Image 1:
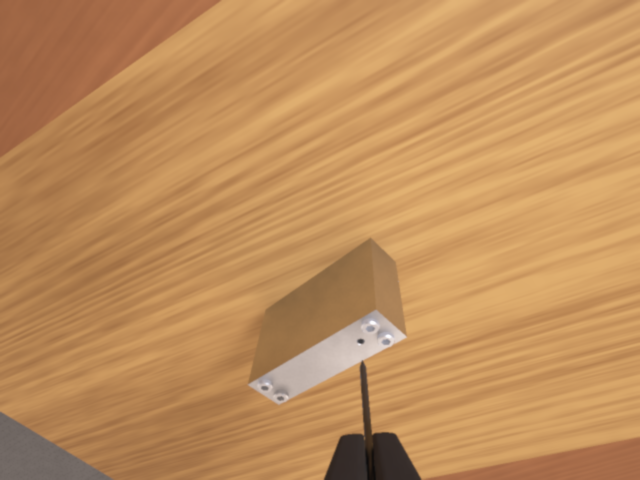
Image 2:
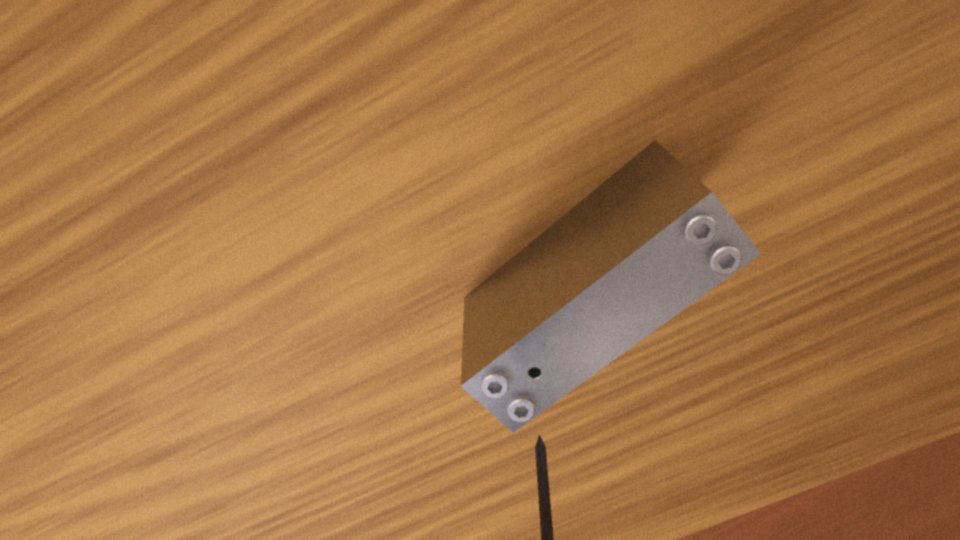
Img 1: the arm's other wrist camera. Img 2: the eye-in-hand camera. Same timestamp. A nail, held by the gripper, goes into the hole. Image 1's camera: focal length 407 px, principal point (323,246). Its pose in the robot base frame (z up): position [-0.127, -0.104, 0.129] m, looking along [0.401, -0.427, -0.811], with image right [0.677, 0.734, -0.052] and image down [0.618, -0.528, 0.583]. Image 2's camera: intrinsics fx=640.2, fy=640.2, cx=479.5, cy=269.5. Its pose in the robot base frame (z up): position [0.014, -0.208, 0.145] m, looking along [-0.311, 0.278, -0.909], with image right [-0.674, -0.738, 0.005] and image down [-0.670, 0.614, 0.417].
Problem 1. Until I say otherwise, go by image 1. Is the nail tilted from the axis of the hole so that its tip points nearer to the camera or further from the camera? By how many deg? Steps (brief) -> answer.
Tip at (362,360)
30 mm back along its center line: (369,457)
If it were straight, that would be at (365,464)
The difference has a component of 6.2 px nearer to the camera
At about 2.19 px/mm, that's 6.2 / 2.19 = 2.8 mm
Its back end leans asin(2.8 / 30) = 5° that way, so its tip points further from the camera
So: further, 5 degrees

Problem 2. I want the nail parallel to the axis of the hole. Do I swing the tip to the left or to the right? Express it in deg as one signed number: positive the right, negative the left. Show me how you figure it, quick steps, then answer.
Tip at (362,360)
30 mm back along its center line: (369,457)
If it were straight, that would be at (365,464)
The difference has a component of 4.6 px to the right
At about 4.34 px/mm, that's 4.6 / 4.34 = 1.1 mm
Its back end leans asin(1.1 / 30) = 2° that way, so its tip points to the left
So: 2

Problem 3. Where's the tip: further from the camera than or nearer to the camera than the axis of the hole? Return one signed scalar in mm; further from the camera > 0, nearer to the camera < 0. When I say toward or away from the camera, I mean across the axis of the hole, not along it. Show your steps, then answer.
Image 1: tip at (362,360), hole at (360,341)
Image 2: tip at (539,435), hole at (534,373)
Let g be the gap along the axis, d the offset away from image 1's camera, and s the offset to the right in image 1
s ≈ 0.3 mm
In image 1 it looks 5.3 mm out along the axis: 0.75 g + 0.66 d = 5.3
In image 2 it looks 11.3 mm out along the axis: 0.56 g - 0.82 d - 0.07 s = 11.3
Solving: g = 12.0 mm, d = -5.6 mm
So: -5.6

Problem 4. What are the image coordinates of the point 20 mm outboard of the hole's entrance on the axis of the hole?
(362,395)

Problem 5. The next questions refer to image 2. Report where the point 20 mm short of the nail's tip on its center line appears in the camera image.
(546,528)

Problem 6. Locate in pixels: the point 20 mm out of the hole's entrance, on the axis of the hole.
(544,440)

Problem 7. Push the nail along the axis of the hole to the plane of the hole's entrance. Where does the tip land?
(534,396)

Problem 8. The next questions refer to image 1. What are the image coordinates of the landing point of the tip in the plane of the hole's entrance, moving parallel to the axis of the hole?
(361,329)

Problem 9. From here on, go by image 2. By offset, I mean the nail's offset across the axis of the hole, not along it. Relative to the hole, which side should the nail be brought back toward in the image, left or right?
Right

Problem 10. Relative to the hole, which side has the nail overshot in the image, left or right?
Left
